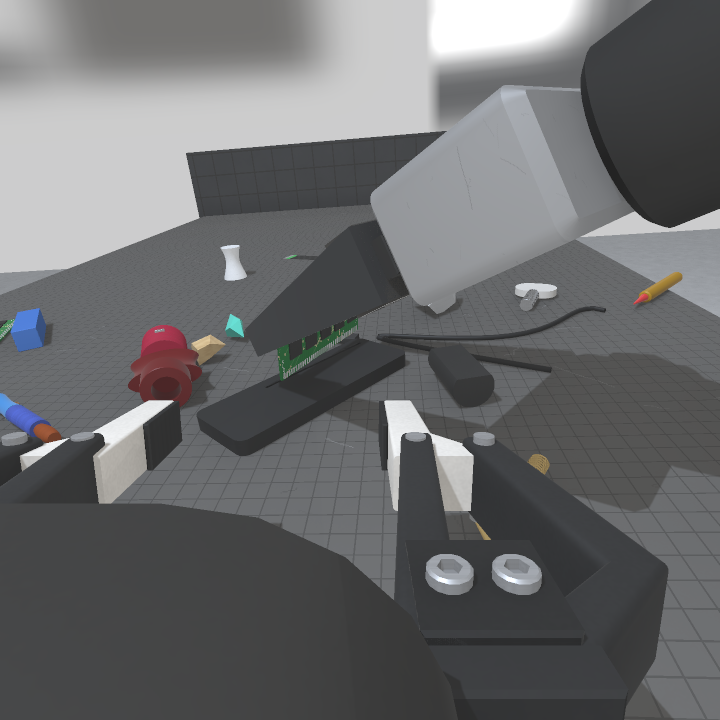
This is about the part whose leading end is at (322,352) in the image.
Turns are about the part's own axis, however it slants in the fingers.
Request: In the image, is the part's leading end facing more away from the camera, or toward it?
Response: Away

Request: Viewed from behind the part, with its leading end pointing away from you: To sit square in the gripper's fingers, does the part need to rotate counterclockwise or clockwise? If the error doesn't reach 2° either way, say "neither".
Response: Clockwise
